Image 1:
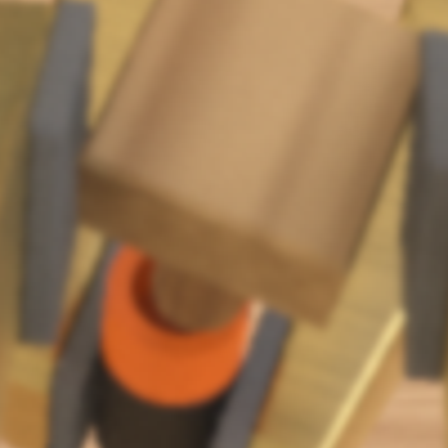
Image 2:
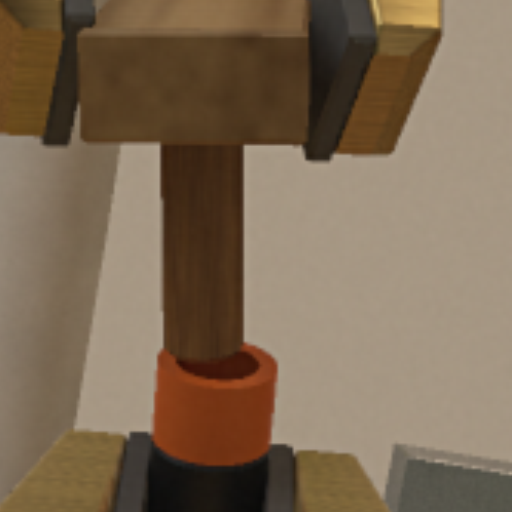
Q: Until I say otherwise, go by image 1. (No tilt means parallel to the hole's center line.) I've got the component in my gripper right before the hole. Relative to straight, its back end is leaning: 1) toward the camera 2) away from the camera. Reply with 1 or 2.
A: 1
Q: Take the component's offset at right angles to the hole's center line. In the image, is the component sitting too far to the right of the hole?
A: Yes
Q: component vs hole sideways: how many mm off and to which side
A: 1.4 mm, right
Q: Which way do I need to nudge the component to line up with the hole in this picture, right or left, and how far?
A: Left, 1.4 mm
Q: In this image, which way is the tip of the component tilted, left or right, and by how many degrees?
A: Left, 4 degrees
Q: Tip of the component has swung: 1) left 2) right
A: 1
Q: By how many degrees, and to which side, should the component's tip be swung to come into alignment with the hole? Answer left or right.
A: 4 degrees, right
